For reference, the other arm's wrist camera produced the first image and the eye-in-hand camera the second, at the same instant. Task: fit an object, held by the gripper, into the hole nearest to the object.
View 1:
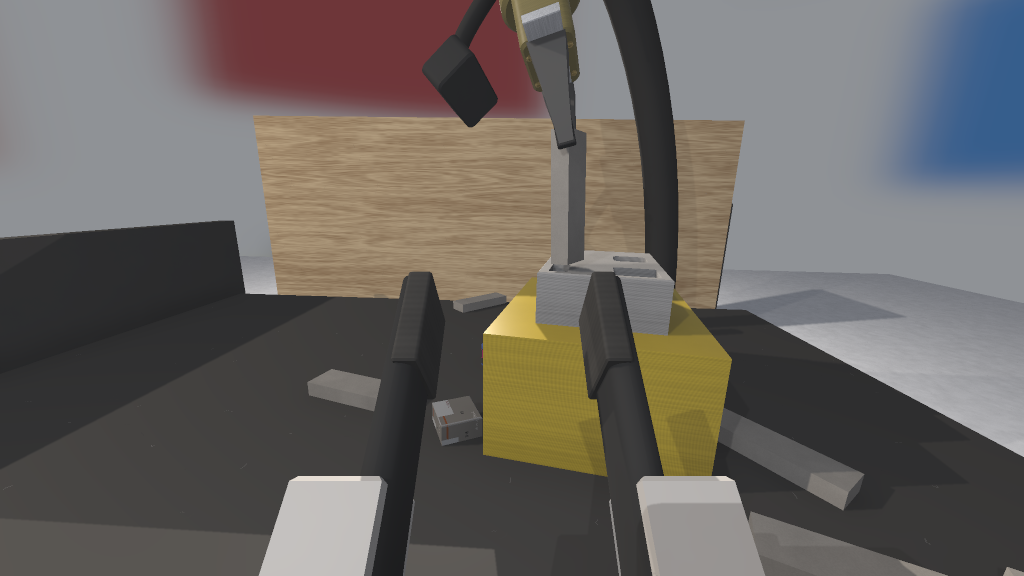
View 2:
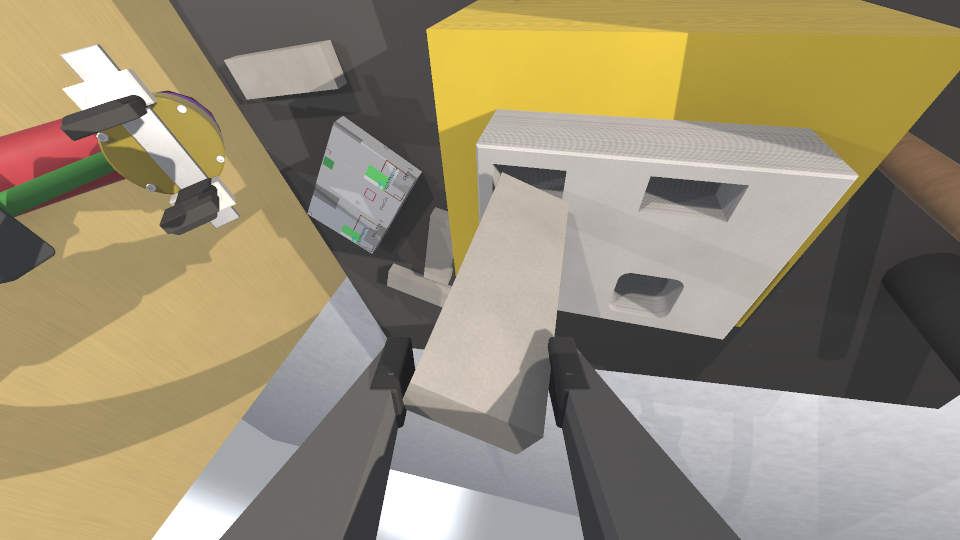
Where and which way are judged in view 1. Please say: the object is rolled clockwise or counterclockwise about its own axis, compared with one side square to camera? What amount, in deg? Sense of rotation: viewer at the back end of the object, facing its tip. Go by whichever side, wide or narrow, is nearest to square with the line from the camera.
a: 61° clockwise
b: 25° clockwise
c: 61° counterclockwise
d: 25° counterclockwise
b
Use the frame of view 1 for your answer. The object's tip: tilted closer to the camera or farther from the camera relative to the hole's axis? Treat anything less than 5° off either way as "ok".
ok
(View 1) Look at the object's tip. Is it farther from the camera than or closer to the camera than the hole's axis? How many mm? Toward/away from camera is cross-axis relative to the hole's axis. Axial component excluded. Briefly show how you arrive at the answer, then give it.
View 1: tip at [567, 261], hole at [560, 267]
View 2: tip at [528, 201], hole at [527, 182]
Let g be the gap along the axis, d the offset away from view 1's camera, and s the offset to the right in view 1
s ≈ 5.9 mm
In view 1 it looks 4.9 mm out along the axis: 0.98 g + 0.18 d = 4.9
In view 2 it looks 2.7 mm across the axis (right is positive): 0.96 d + 0.28 s = 2.7
Solving: g = 4.8 mm, d = 1.1 mm
Final answer: 1.1 mm farther
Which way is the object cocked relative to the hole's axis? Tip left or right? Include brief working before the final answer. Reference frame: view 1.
Tip at [567, 261]
50 mm back along its center line: [568, 196]
If it were straight, that would be at [571, 196]
The difference has a component of 2.9 px left
At about 1.33 px/mm, that's 2.9 / 1.33 = 2.2 mm
Its back end leans asin(2.2 / 50) = 3° that way, so its tip points right
Final answer: Right
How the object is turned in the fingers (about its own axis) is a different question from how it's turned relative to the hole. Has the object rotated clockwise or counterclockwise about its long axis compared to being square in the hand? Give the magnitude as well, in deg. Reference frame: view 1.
20° clockwise
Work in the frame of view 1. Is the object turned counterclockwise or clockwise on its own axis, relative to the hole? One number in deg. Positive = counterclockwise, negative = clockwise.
-21
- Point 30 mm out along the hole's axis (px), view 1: [562, 229]
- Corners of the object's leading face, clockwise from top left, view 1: [550, 263], [568, 258], [584, 259], [567, 265]
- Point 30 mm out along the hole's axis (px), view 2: [514, 224]
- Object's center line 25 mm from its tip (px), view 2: [519, 235]
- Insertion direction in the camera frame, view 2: [0.25, -0.69, 0.68]
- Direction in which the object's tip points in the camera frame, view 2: [0.24, -0.66, 0.71]
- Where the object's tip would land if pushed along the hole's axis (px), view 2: [530, 194]
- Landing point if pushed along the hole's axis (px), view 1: [567, 267]
